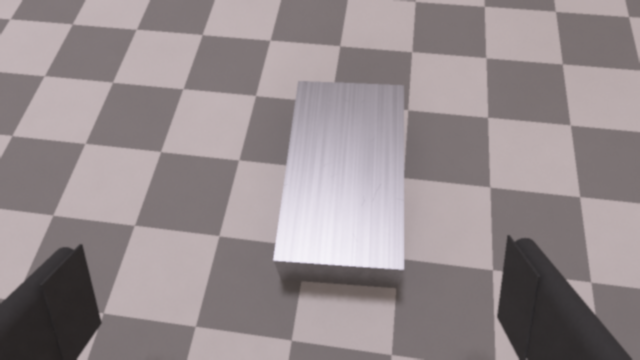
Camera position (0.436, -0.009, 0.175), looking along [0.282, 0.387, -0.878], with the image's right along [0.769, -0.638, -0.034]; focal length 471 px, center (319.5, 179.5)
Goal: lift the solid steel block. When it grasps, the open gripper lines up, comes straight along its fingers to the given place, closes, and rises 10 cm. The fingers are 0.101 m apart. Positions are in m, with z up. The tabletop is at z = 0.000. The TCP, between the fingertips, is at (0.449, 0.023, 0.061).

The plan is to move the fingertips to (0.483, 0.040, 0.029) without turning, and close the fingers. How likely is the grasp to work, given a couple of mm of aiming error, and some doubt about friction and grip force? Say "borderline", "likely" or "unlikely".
borderline

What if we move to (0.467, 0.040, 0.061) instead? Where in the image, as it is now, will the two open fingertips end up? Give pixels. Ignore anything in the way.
(121, 197) and (494, 189)

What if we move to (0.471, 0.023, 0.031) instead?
(197, 268) and (517, 263)

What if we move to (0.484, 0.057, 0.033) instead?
(174, 173) and (464, 166)
